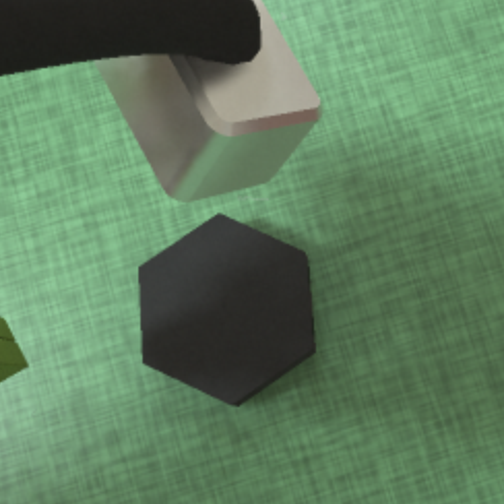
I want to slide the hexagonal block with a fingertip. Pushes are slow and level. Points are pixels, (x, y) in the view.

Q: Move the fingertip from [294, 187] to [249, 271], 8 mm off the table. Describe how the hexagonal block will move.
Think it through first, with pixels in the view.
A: In the view, it goes mostly down.
The center of mass is at [228, 310].
The push's line passes through the center of mass.
Pushing down, through the center of mass, slides it with almost no turn.
Answer: It slides along with almost no turn.
